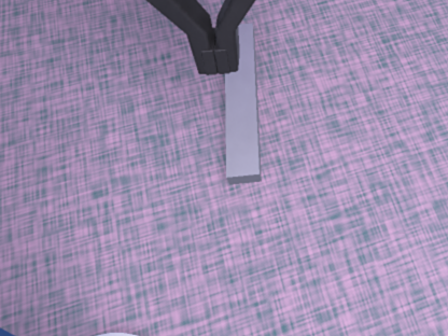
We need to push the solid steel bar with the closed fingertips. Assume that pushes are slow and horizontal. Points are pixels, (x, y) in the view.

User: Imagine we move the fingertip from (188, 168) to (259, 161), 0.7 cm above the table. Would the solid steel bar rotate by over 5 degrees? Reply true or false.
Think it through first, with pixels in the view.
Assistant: In the view, it goes mostly right.
The center of mass is at (241, 98).
The push's line passes below the center of mass.
Pushing right, below the center of mass, turns it counterclockwise.
Answer: true
